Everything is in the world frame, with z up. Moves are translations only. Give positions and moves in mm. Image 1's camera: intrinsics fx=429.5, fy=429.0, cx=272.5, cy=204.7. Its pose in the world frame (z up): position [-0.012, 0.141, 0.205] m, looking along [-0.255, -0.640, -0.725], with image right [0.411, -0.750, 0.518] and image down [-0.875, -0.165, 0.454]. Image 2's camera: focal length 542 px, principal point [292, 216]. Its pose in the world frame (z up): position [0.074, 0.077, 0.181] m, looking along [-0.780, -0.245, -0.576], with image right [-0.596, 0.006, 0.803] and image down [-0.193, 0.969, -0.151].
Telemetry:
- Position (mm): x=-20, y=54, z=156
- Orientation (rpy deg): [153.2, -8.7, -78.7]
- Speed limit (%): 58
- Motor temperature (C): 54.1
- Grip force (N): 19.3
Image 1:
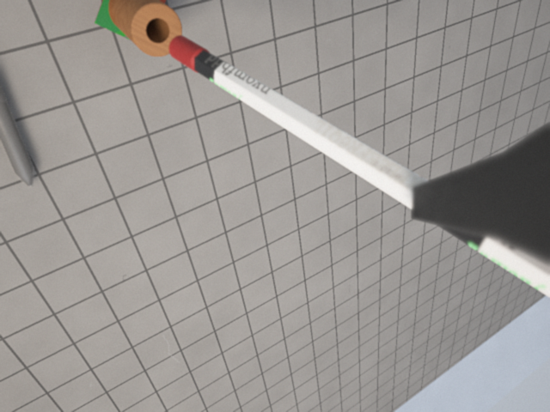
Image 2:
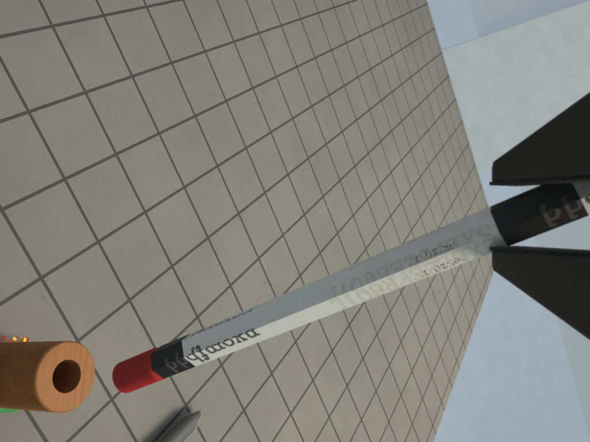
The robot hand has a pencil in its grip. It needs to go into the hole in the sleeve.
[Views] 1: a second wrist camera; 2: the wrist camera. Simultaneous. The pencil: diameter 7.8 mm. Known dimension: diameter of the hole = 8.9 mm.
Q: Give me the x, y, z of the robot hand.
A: x=-20, y=54, z=156

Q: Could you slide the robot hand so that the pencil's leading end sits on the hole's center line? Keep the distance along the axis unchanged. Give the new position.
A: x=-20, y=54, z=156
